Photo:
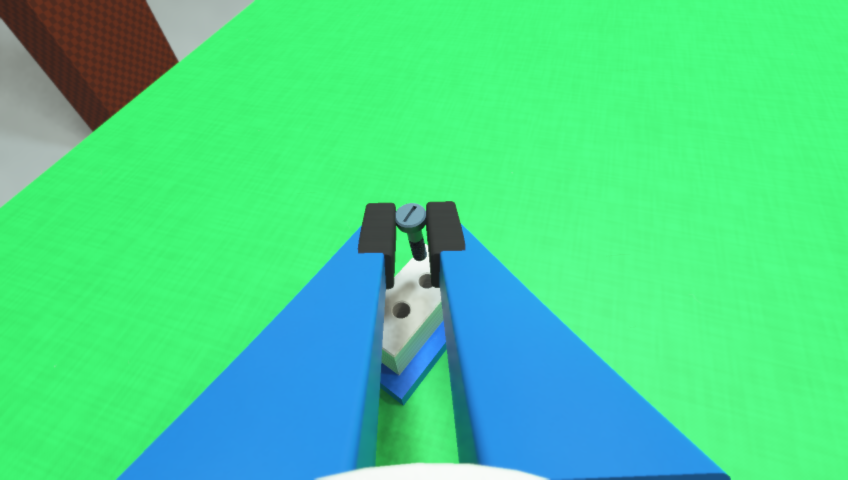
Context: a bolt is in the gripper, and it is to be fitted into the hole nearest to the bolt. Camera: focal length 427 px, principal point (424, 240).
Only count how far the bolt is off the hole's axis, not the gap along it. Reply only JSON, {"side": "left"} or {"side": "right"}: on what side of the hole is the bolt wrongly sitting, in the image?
{"side": "left"}
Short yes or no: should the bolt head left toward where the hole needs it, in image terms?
No
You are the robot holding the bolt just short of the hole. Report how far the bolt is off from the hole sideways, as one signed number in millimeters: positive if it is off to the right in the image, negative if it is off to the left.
-1.8 mm
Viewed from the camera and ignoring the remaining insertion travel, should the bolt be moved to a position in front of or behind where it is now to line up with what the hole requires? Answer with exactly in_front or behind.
in_front
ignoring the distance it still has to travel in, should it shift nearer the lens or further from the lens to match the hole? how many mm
nearer the lens, 2.7 mm
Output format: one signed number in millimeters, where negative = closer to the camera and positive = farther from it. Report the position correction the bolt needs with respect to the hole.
-2.7
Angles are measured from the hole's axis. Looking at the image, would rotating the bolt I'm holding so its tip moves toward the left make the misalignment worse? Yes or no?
No
